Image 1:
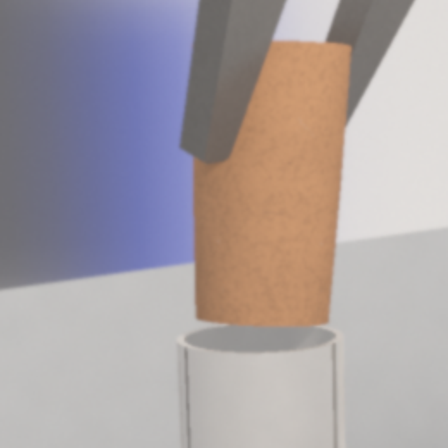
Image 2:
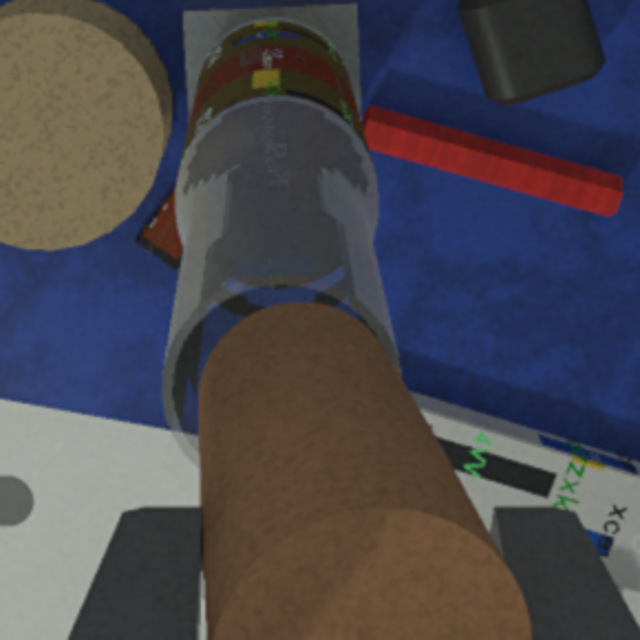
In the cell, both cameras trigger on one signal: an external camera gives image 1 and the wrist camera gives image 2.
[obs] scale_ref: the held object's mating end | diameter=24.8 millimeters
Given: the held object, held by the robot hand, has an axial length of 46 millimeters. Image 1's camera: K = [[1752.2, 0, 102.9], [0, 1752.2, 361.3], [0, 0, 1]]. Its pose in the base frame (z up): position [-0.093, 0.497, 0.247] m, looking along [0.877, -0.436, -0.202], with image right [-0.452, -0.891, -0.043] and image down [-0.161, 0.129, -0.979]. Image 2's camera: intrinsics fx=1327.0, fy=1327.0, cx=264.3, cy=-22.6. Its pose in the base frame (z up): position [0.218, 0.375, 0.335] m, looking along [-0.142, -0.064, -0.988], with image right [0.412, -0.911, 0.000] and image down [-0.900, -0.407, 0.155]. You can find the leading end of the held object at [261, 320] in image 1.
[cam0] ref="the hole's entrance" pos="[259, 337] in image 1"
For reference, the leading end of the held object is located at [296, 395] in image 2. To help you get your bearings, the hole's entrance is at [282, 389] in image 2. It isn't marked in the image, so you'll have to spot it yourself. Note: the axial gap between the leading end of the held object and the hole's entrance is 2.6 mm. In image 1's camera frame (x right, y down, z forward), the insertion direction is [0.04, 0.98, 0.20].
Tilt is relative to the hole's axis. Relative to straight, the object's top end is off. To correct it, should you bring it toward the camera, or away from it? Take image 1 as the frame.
toward

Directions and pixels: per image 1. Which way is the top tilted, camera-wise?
Away from the camera.

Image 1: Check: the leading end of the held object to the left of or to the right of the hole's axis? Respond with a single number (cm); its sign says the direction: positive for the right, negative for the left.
0.0

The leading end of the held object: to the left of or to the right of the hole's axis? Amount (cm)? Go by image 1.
0.0 cm

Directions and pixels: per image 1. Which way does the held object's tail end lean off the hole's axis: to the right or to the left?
Right

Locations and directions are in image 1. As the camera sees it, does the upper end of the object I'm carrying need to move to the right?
No

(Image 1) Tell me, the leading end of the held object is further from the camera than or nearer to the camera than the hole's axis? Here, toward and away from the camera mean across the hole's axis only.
Further

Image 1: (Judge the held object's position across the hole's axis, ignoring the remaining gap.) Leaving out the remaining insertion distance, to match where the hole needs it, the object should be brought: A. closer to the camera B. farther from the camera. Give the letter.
A
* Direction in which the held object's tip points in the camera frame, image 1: [-0.02, 0.99, 0.12]
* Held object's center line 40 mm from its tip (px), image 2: [359, 615]
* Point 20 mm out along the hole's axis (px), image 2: [284, 480]
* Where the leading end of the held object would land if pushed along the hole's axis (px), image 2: [296, 384]
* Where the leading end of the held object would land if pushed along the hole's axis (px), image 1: [262, 335]
